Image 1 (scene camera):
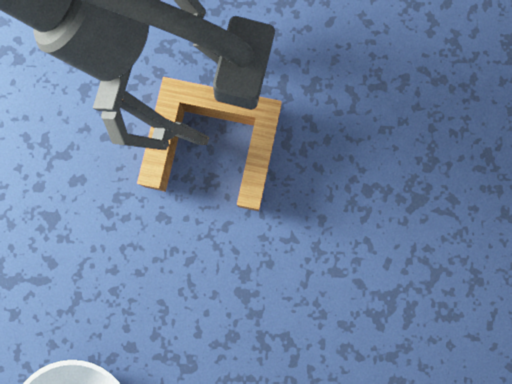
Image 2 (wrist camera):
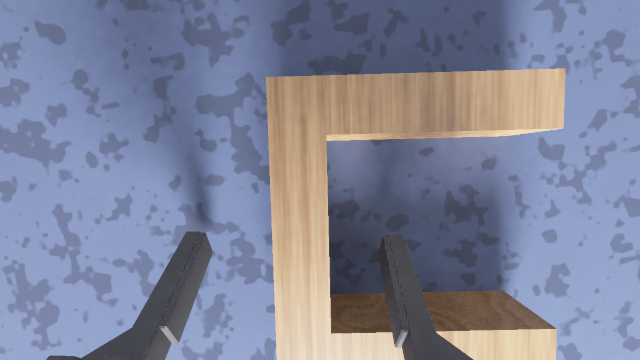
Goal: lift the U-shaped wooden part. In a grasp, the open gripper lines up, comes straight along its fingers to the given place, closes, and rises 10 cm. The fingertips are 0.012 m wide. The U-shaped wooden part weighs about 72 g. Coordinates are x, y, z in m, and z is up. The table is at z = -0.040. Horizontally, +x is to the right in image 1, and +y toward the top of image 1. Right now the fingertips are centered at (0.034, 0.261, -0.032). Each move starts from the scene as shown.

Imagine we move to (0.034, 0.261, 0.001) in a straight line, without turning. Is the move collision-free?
Yes

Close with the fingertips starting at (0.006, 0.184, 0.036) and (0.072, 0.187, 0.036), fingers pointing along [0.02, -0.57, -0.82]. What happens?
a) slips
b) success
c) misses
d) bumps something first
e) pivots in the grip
c

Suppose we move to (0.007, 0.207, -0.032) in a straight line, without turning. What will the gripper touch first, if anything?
The U-shaped wooden part

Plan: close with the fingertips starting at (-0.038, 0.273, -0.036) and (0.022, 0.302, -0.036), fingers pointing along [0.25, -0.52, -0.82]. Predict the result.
The fingers miss it, and close on air.

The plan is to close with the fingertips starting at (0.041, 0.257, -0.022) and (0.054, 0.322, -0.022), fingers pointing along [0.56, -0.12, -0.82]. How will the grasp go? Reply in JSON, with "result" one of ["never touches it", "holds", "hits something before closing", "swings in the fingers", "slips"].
{"result": "hits something before closing"}

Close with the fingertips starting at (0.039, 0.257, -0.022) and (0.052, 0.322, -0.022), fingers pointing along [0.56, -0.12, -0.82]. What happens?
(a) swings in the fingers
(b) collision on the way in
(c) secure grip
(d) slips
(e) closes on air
b
